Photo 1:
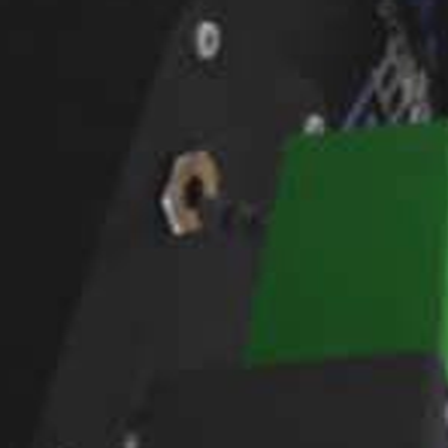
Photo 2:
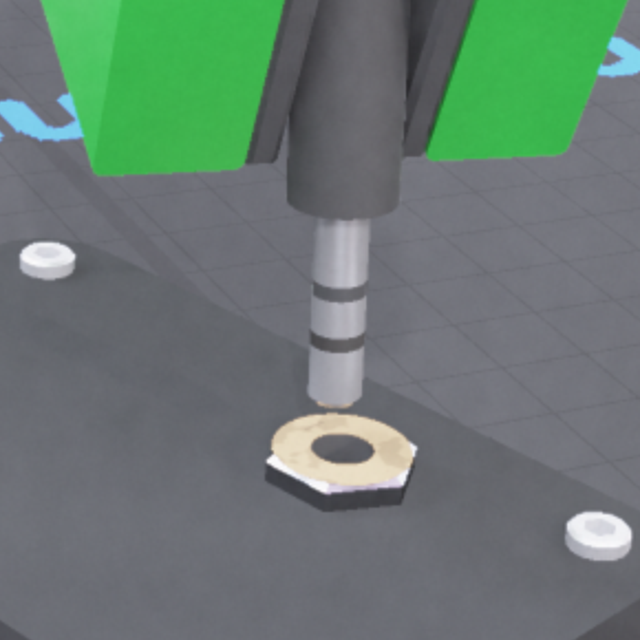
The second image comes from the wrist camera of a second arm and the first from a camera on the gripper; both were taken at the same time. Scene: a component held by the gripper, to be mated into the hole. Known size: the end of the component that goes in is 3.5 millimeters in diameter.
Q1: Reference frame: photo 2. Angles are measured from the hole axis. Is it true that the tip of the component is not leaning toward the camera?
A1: No
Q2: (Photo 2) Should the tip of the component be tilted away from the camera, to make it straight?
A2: Yes
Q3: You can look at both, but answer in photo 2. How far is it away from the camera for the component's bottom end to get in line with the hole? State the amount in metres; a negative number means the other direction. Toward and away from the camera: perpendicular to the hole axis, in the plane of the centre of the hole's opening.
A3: -0.0019
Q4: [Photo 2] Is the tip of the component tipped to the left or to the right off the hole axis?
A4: Right
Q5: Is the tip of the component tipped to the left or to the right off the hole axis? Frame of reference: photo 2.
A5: Right
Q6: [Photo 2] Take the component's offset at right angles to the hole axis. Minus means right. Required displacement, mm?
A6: -0.8 mm
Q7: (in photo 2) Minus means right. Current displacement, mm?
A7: 0.8 mm
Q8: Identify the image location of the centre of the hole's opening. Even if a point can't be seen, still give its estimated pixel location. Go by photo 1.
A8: (193, 192)
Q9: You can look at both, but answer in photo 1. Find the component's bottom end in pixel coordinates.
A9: (202, 208)
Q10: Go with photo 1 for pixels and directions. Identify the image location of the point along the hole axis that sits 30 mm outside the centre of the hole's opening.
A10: (425, 238)
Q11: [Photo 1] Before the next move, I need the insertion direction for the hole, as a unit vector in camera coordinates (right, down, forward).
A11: [-0.90, -0.15, 0.41]
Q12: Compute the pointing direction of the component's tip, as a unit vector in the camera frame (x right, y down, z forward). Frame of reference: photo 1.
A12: [-0.88, -0.21, 0.43]
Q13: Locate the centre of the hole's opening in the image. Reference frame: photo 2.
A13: (342, 449)
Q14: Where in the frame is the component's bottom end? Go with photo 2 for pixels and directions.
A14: (334, 400)
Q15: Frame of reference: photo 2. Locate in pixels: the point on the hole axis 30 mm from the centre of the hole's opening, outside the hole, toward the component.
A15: (388, 6)
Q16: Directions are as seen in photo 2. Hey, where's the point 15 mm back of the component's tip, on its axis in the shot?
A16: (343, 184)
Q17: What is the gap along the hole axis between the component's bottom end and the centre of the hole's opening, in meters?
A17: 0.0025
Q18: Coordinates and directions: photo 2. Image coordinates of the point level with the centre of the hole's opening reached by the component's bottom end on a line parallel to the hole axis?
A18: (331, 433)
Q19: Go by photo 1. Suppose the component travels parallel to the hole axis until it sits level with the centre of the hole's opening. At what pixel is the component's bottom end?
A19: (184, 204)
